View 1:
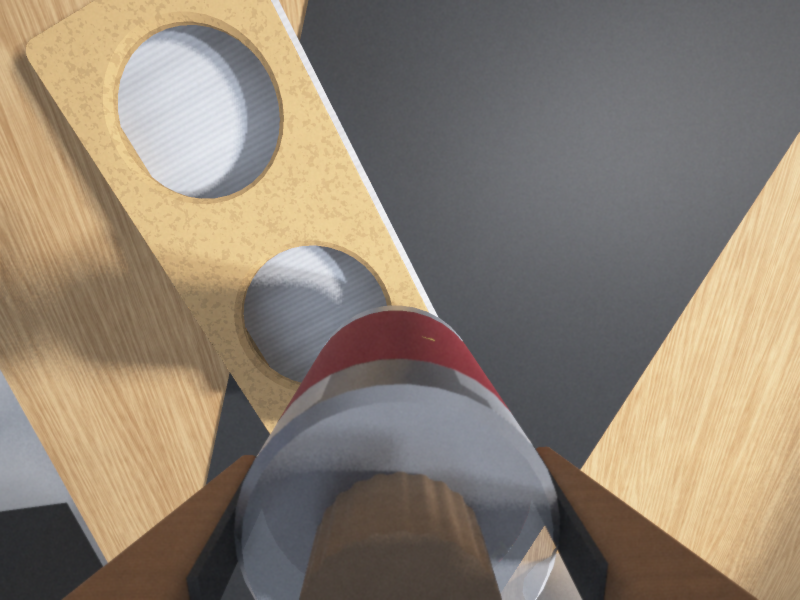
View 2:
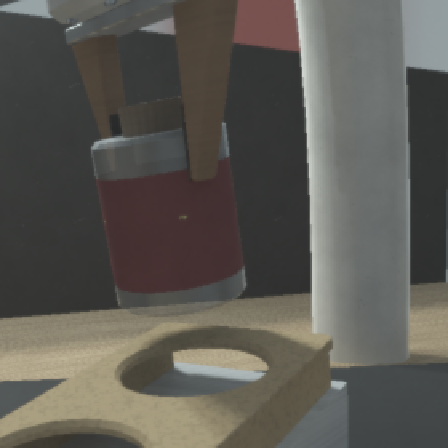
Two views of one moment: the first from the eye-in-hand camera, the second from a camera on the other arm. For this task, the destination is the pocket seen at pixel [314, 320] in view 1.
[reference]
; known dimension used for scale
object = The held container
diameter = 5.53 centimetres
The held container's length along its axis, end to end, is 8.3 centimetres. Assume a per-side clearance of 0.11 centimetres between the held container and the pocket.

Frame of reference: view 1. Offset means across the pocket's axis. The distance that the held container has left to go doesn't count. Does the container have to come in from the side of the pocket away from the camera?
Yes
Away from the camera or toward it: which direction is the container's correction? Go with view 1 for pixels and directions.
Toward the camera.
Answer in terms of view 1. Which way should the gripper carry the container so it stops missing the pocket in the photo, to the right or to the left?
It should carry it to the left.
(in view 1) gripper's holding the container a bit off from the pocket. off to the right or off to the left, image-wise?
to the right
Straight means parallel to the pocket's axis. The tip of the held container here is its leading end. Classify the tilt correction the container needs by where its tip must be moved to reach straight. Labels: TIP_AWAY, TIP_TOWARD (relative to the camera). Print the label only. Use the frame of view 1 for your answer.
TIP_TOWARD
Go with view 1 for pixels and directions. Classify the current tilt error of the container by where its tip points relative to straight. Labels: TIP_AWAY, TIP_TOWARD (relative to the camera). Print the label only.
TIP_AWAY
